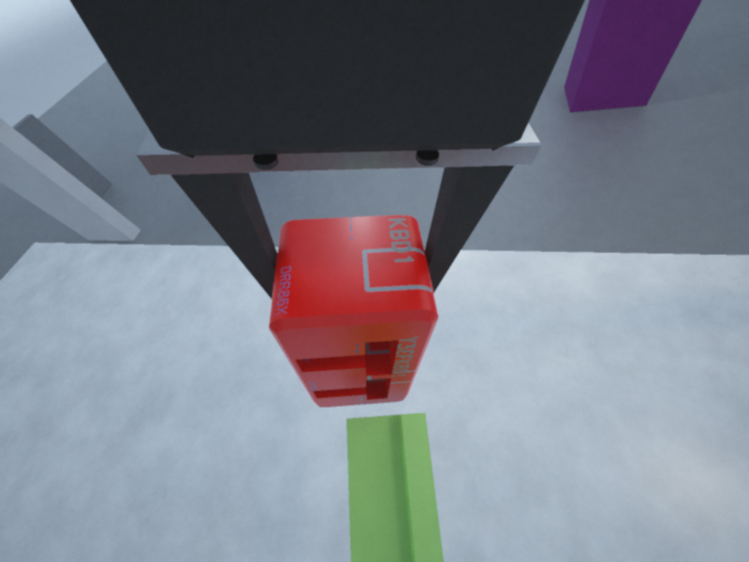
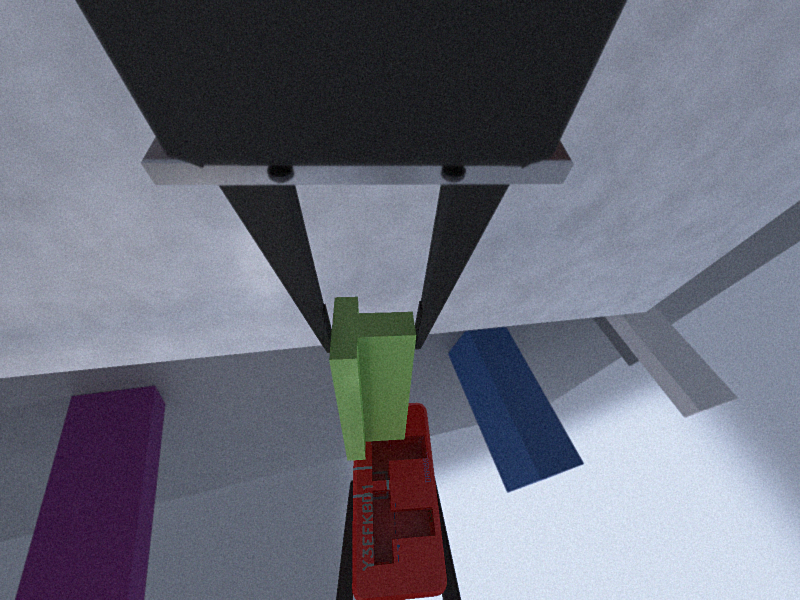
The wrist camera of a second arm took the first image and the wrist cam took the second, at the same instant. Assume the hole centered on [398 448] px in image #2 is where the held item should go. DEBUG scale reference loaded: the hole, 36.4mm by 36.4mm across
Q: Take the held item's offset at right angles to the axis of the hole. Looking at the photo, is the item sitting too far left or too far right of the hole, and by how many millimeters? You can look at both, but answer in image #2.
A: Too far left, 15.4 mm

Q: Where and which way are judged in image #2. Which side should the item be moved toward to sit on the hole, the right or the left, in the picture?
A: right

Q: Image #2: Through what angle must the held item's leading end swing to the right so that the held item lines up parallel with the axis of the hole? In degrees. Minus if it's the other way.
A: -0.5

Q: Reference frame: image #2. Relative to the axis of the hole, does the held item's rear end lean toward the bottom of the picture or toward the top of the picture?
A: up

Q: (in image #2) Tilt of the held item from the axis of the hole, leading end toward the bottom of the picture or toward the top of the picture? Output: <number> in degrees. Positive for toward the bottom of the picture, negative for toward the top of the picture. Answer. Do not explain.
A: 10.7

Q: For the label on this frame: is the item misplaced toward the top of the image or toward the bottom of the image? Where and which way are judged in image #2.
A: Top

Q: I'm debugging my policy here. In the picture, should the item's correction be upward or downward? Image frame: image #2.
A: Downward

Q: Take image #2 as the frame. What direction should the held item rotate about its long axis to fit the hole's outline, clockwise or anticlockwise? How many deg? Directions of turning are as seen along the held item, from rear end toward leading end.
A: 0.0°

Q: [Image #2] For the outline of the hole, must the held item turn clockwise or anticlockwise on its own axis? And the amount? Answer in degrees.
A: 0.0°
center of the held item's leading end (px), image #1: (383, 415)
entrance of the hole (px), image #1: (352, 392)
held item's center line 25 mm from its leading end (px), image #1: (387, 473)
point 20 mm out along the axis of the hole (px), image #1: (353, 437)
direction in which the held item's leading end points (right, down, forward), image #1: [-0.07, -0.92, 0.39]
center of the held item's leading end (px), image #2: (376, 430)
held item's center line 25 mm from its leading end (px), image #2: (375, 411)
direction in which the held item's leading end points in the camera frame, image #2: [-0.04, 0.72, 0.69]
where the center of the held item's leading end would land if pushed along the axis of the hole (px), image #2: (376, 434)
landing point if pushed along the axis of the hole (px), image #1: (381, 395)
